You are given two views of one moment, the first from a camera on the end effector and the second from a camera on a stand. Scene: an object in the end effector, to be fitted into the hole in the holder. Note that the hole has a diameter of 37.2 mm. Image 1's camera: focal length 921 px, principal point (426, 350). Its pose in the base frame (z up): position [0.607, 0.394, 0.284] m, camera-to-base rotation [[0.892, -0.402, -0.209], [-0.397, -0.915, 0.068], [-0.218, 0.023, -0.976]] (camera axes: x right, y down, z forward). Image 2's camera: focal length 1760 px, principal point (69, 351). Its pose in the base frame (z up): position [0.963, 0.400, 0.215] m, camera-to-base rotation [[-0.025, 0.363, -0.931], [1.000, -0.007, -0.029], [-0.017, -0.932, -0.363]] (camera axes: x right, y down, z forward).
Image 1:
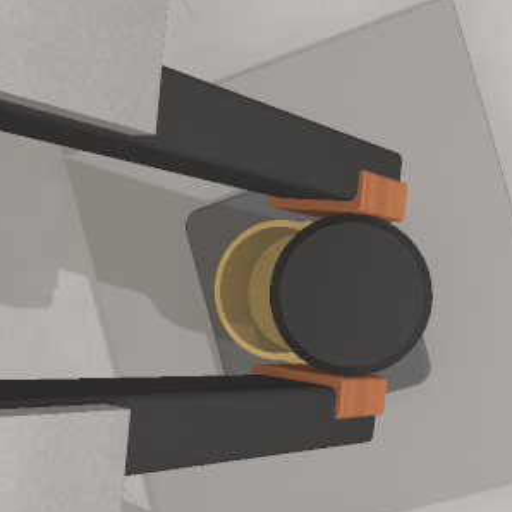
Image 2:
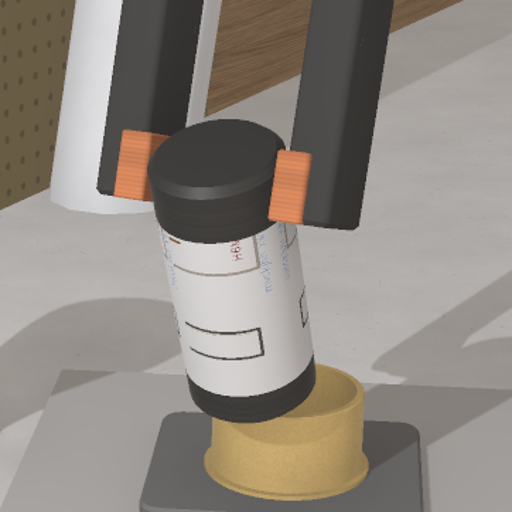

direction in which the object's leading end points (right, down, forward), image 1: [-0.12, -0.06, 0.99]
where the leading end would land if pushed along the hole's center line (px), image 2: (252, 416)
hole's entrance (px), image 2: (288, 387)
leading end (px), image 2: (253, 386)
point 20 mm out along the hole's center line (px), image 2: (290, 318)
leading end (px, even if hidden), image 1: (341, 296)
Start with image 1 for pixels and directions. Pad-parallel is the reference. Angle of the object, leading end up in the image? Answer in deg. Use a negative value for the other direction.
0
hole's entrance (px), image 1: (278, 290)
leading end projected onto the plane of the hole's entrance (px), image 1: (350, 297)
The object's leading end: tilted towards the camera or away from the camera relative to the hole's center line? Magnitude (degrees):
20° away
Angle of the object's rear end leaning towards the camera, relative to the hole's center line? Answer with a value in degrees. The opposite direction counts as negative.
20
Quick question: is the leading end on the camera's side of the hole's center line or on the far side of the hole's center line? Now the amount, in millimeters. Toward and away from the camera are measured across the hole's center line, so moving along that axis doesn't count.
22 mm to the camera's side
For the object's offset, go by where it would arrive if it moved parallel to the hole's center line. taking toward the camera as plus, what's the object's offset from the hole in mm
+22 mm
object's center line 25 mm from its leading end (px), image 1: (344, 295)
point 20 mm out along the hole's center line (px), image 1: (251, 286)
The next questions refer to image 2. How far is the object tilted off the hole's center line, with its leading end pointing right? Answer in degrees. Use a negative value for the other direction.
8
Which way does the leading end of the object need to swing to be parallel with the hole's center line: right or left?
left
